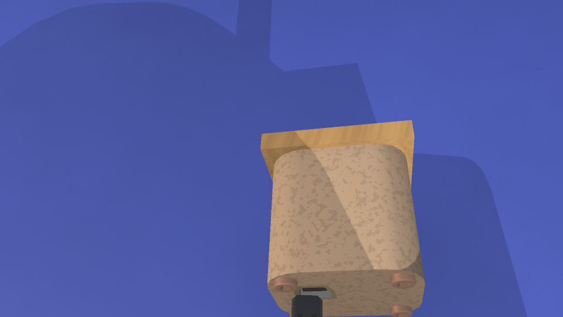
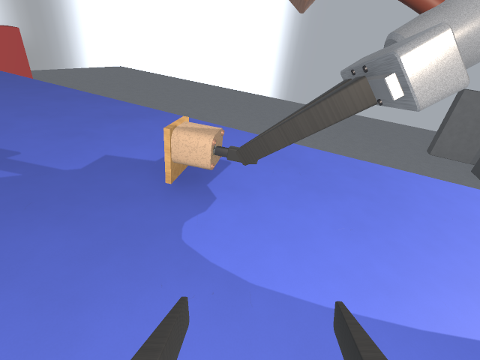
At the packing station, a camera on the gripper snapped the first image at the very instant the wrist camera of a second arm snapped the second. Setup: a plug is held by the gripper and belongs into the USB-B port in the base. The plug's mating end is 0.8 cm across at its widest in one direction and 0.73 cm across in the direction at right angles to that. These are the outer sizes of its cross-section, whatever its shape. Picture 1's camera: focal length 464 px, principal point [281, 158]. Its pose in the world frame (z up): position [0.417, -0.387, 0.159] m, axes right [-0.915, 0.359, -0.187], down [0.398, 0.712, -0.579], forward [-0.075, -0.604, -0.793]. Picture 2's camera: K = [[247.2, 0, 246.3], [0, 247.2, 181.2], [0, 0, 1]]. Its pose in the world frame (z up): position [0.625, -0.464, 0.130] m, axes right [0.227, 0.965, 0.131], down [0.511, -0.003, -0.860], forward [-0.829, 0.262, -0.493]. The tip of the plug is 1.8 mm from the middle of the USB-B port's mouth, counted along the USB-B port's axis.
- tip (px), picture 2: [215, 150]
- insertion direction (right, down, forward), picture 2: [-0.98, -0.20, 0.09]
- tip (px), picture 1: [307, 299]
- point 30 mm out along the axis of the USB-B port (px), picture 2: [246, 155]
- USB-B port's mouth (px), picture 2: [214, 148]
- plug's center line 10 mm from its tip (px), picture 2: [226, 152]
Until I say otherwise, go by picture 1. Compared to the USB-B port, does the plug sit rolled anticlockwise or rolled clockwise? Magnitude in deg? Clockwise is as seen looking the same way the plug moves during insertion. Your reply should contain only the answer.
8° clockwise
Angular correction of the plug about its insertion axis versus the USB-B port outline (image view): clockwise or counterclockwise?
counterclockwise
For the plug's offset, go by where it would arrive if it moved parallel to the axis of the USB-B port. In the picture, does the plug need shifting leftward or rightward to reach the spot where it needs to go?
It needs shifting rightward.
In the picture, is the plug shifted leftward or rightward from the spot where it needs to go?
It's shifted leftward.
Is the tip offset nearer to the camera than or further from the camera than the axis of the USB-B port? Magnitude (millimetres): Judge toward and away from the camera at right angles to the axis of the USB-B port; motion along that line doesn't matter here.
0.4 mm further
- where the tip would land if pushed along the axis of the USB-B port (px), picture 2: [214, 149]
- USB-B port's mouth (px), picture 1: [314, 292]
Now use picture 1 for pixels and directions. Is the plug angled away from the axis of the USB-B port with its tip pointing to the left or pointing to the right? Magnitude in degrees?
0°
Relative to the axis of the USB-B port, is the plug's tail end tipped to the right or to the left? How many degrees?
0°
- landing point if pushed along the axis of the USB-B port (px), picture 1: [307, 293]
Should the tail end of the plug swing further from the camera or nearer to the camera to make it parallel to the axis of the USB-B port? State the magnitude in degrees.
0°
